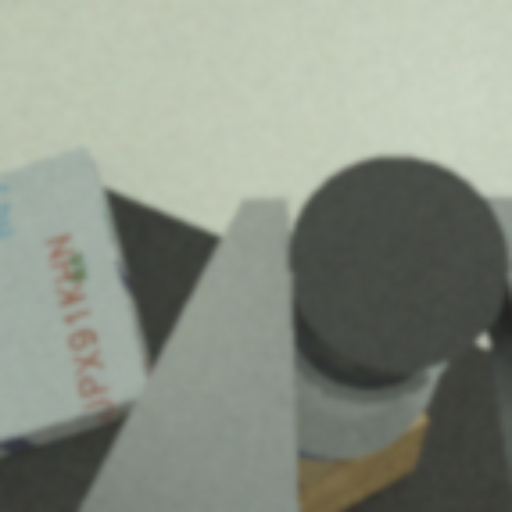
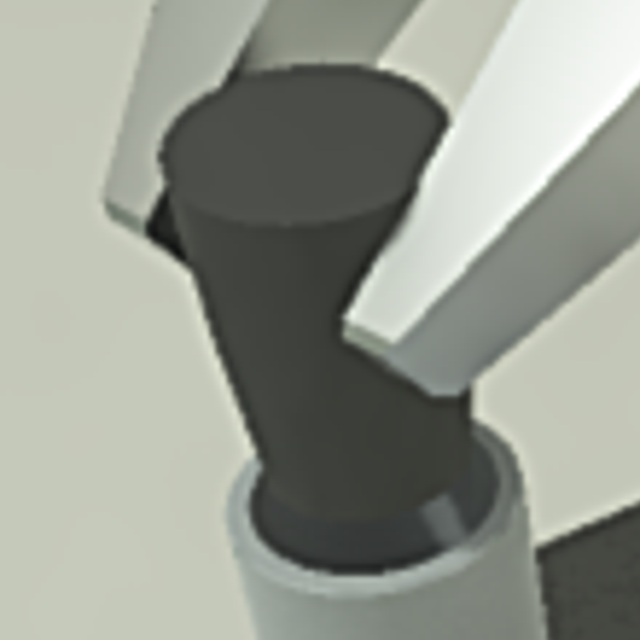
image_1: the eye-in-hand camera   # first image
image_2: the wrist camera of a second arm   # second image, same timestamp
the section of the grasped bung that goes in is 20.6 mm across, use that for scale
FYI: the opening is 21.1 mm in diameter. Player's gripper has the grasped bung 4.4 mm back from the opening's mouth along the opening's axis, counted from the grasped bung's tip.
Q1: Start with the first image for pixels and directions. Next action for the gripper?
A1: It's lined up and straight, so guide it straight in.
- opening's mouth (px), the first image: [366, 309]
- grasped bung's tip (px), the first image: [369, 306]
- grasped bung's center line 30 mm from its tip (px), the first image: [395, 264]
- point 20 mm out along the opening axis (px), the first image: [381, 285]
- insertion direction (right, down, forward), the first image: [0.06, 0.23, 0.97]
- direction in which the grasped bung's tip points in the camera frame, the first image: [0.06, 0.23, 0.97]
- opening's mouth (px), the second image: [375, 491]
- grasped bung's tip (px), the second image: [369, 452]
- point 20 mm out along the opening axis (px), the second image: [338, 309]
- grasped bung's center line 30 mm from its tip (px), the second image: [311, 161]
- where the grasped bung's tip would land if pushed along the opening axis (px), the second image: [377, 490]
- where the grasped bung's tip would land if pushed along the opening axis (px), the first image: [366, 311]
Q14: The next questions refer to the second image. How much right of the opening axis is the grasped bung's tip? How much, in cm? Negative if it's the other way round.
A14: 0.0
